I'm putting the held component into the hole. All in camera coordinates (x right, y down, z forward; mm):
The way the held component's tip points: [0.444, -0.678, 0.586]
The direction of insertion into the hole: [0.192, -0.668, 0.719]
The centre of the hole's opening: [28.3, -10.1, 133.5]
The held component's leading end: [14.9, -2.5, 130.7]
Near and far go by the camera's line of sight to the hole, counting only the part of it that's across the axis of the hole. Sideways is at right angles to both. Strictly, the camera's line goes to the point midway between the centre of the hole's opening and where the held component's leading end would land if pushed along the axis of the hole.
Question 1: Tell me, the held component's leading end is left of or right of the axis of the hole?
Left
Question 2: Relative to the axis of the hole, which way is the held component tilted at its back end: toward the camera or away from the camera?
Away
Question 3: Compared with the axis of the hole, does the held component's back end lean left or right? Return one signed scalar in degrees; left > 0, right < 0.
15
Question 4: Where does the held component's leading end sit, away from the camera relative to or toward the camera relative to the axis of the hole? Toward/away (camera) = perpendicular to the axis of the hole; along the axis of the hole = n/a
Away
